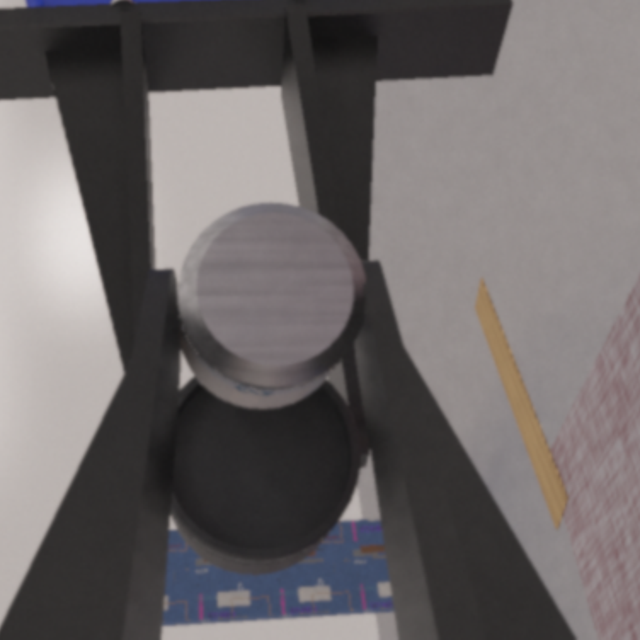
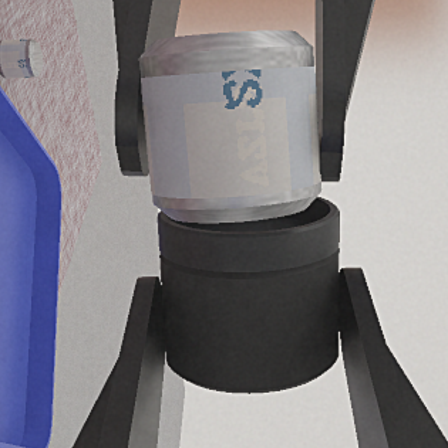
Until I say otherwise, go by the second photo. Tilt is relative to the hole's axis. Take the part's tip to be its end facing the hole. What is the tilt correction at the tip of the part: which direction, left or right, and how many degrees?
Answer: Left, 3°
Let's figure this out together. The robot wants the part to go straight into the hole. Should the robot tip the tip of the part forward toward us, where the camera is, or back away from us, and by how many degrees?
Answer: Back away from us, 6 degrees.
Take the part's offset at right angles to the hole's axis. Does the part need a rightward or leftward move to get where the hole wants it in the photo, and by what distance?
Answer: Rightward, 1.4 mm
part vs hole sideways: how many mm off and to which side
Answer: 1.4 mm, left
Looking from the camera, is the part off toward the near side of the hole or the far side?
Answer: Near side
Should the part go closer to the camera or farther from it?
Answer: Farther
